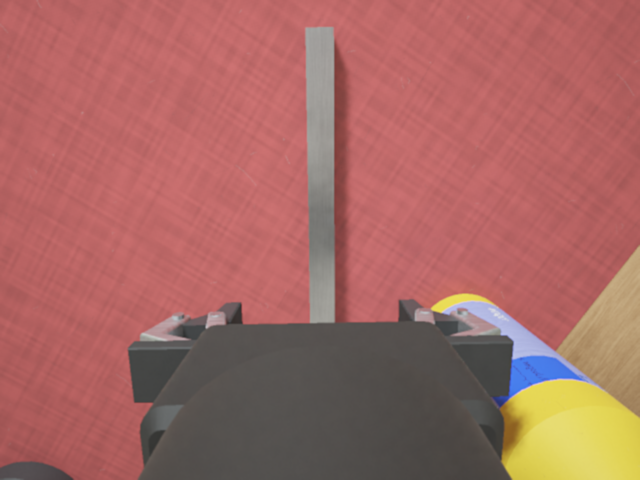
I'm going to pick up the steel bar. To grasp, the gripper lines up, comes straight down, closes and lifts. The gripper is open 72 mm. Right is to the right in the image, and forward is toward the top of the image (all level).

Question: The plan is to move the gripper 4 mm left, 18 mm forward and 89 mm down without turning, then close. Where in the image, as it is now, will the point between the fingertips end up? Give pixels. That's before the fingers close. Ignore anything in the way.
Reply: (313, 242)

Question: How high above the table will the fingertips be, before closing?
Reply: 8 mm

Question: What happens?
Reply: It's held firmly, and lifts cleanly.

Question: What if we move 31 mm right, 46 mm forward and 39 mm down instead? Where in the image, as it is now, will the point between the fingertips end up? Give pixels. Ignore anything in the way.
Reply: (378, 209)

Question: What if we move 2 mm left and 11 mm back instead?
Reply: (316, 338)
